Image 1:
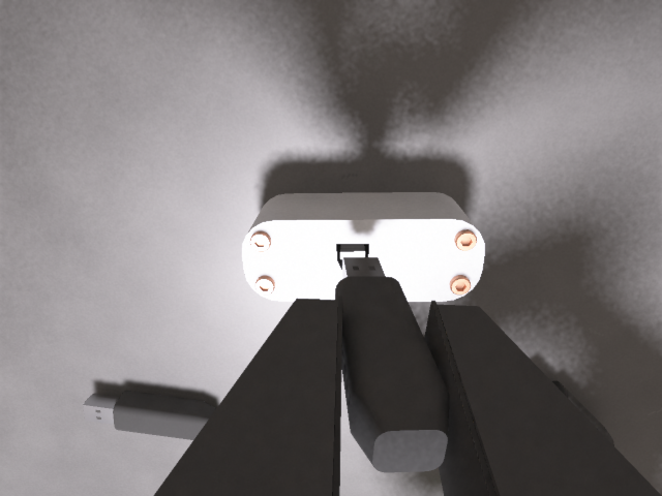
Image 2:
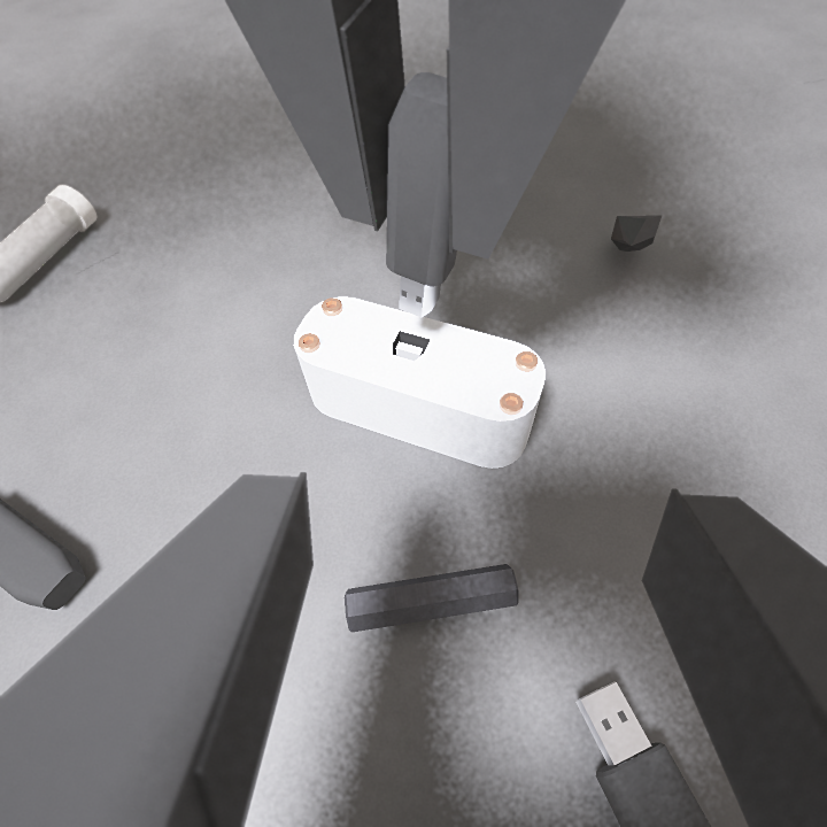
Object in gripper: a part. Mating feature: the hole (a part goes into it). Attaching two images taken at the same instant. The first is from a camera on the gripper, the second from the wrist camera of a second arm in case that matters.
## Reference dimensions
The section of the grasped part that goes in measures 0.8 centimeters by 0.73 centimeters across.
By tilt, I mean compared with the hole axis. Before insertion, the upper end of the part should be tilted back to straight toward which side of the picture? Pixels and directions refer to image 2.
Left
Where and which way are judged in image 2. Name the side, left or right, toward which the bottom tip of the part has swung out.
left
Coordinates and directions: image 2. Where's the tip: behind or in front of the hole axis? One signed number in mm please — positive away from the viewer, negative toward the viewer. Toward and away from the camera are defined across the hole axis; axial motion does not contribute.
2
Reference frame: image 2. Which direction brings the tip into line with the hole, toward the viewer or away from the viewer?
toward
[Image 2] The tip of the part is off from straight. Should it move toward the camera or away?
toward
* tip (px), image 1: (359, 271)
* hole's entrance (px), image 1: (352, 256)
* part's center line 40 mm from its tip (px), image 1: (395, 400)
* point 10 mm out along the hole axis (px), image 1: (353, 275)
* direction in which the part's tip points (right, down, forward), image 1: [-0.06, -0.41, 0.91]
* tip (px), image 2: (416, 303)
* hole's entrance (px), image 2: (409, 346)
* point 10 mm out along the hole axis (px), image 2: (407, 318)
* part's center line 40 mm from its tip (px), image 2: (432, 139)
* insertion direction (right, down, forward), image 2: [0.04, 0.54, 0.84]
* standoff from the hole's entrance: 13 mm
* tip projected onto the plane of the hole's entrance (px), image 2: (418, 340)
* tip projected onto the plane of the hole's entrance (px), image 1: (358, 247)
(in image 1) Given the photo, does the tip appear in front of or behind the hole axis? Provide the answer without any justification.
in front
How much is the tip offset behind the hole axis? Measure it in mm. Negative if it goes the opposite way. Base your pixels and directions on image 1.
-3
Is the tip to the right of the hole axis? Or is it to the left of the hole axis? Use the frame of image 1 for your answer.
right
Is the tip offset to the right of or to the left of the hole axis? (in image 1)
right
